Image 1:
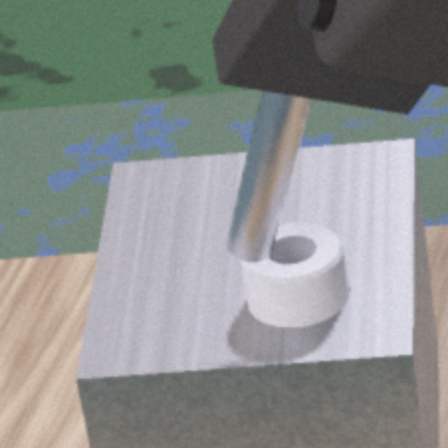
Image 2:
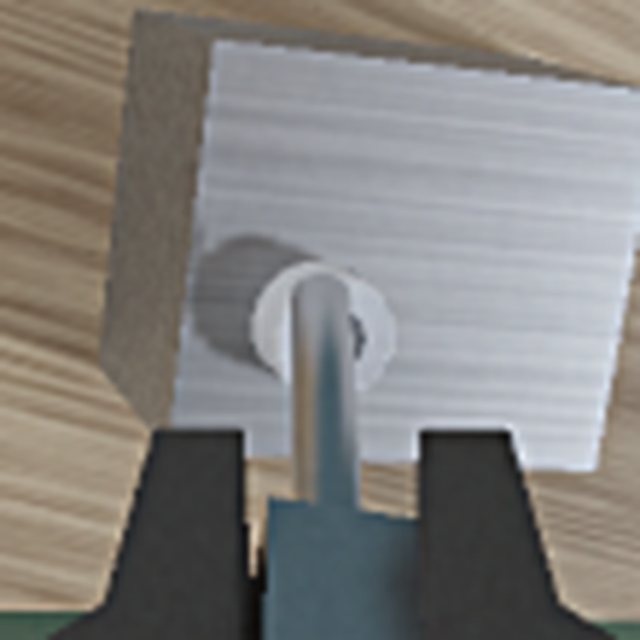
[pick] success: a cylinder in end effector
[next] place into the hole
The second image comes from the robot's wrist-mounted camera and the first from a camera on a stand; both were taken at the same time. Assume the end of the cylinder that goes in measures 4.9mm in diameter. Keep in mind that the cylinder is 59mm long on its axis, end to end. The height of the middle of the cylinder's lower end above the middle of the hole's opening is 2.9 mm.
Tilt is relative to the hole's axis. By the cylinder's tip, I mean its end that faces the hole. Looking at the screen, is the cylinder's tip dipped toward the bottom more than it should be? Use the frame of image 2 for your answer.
No
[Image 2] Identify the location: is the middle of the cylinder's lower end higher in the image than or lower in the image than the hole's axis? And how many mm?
4.2 mm higher
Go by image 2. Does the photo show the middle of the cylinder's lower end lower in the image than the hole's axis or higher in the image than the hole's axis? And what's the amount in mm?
4.2 mm higher
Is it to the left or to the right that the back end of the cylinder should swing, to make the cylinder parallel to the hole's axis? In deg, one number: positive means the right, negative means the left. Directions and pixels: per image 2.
17
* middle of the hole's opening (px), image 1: (291,249)
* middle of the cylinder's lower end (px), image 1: (249,244)
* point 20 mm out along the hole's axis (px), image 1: (267,84)
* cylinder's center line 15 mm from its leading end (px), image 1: (274,145)
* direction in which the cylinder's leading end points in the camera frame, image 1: [-0.18, 0.66, 0.73]
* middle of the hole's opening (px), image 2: (335,340)
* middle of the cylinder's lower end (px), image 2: (321,300)
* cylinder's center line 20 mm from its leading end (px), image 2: (325,432)
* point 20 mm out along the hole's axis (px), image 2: (420,405)
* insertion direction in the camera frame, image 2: [-0.31, -0.34, 0.89]
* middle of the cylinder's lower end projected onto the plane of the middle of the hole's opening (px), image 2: (310,292)
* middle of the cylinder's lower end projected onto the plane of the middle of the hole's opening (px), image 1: (253,267)
